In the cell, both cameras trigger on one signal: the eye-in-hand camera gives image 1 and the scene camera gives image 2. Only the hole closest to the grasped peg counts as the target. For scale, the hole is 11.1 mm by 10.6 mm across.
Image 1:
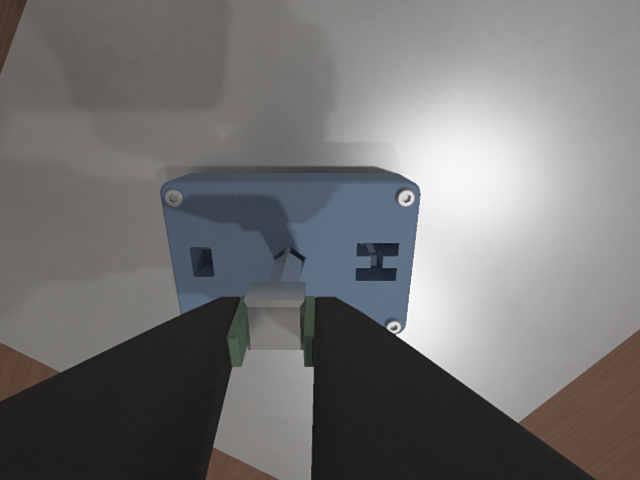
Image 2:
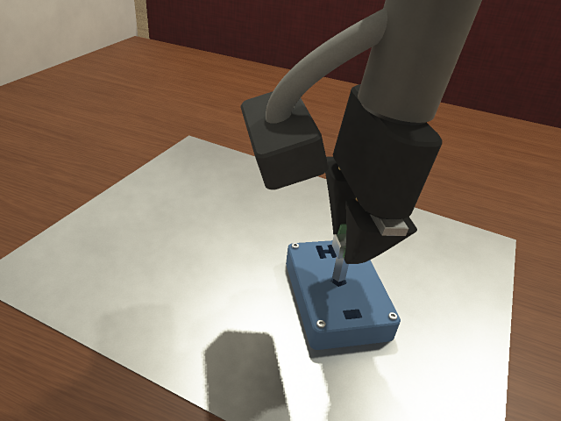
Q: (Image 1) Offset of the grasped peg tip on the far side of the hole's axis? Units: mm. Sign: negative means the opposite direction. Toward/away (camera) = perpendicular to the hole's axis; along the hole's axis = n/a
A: -1
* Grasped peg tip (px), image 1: (288, 265)
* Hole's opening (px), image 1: (289, 262)
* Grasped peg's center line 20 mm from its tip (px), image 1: (282, 295)
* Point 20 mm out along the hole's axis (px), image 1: (283, 290)
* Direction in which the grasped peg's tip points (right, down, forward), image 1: [0.00, -0.32, 0.95]
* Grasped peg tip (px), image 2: (338, 277)
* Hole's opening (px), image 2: (338, 280)
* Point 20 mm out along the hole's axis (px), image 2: (343, 260)
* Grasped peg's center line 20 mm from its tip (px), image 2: (343, 256)
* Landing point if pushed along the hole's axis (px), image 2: (337, 280)
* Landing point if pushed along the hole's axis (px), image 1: (289, 260)
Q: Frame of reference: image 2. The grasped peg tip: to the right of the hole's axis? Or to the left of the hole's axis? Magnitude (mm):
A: 1 mm left
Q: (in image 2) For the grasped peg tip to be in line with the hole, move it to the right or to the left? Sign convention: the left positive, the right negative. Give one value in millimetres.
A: -1
